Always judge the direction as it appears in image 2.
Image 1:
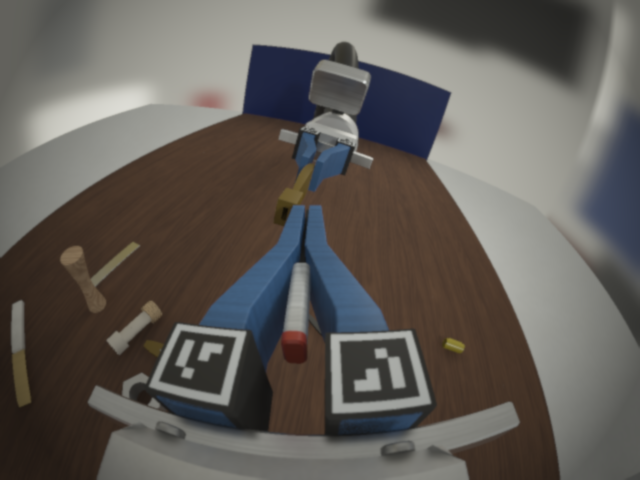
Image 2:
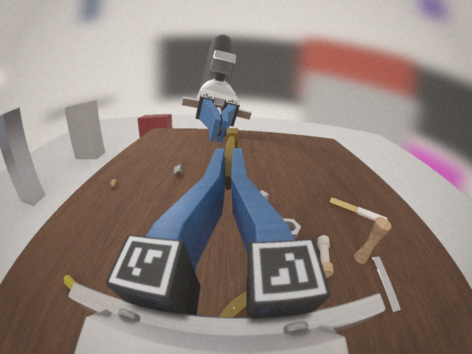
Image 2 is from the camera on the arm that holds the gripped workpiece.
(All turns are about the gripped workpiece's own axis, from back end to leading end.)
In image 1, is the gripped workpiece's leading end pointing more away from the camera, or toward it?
toward

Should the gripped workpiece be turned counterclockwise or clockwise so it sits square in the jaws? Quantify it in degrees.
1 deg counterclockwise
